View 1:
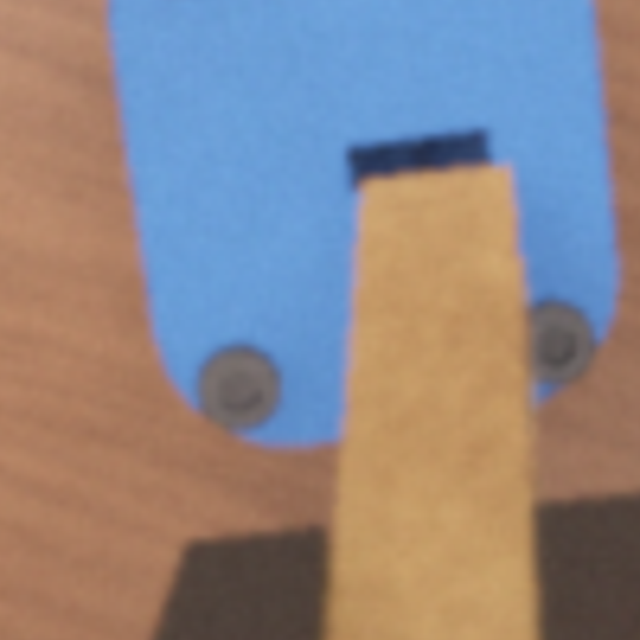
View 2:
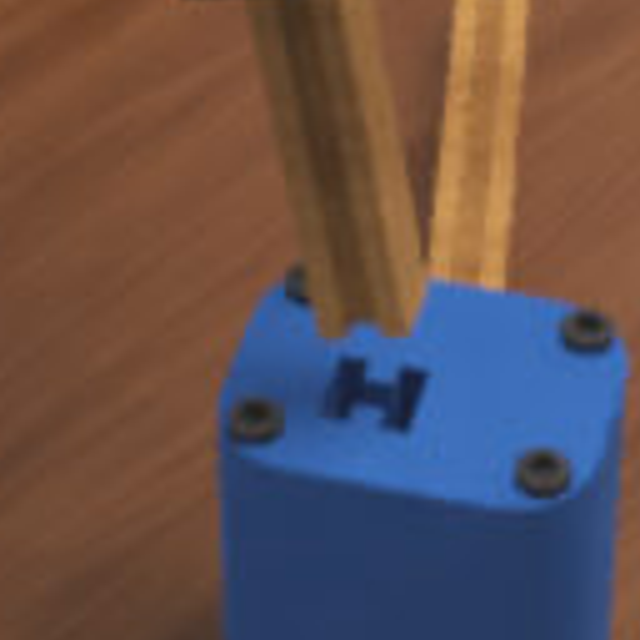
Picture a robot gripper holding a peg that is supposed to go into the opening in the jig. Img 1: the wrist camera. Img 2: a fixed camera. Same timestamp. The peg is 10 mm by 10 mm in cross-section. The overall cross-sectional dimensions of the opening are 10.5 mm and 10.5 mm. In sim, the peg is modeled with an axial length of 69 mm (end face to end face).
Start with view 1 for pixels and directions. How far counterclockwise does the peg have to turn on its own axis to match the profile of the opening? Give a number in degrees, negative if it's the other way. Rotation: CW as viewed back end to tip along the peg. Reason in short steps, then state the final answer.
Across its tip, its midline runs from [372, 248] to [519, 231]
Matched to the opening, that would run from [372, 245] to [520, 233]
So it's rolled about 2° counterclockwise
=> -2
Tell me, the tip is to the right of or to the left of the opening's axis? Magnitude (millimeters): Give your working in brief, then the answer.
Tip at [445, 239], opening at [424, 206]
Gap along the axis ≈ 11.7 mm
Pushed straight in, it lands at [423, 206]
Its miss has a component of 1.2 px left
Scale that way ≈ 13.73 px/mm
Offset = 1.2 / 13.73 = 0.1 mm
=> 0.1 mm left
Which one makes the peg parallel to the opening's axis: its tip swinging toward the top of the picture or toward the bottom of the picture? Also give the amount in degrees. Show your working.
Tip at [445, 239]
30 mm back along its center line: [445, 472]
If it were straight, that would be at [521, 349]
The difference has a component of 126.2 px toward the bottom of the picture
At about 17.11 px/mm, that's 126.2 / 17.11 = 7.4 mm
Its back end leans asin(7.4 / 30) = 14° that way, so its tip points toward the top of the picture
=> 14° down
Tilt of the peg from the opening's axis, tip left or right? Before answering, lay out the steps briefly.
Tip at [445, 239]
30 mm back along its center line: [445, 472]
If it were straight, that would be at [521, 349]
The difference has a component of 71.9 px left
At about 17.68 px/mm, that's 71.9 / 17.68 = 4.1 mm
Its back end leans asin(4.1 / 30) = 8° that way, so its tip points right
=> right
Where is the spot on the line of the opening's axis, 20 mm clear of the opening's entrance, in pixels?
[465, 265]
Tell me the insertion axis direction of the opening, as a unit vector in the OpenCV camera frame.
[-0.14, -0.42, 0.90]
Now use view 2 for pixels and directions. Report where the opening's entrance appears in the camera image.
[374, 393]
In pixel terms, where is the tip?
[374, 315]
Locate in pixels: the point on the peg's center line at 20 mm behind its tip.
[340, 153]
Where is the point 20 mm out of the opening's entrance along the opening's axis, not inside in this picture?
[374, 257]
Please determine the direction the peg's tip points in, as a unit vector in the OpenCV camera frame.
[0.17, 0.86, 0.48]
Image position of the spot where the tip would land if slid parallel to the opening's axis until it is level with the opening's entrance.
[374, 393]
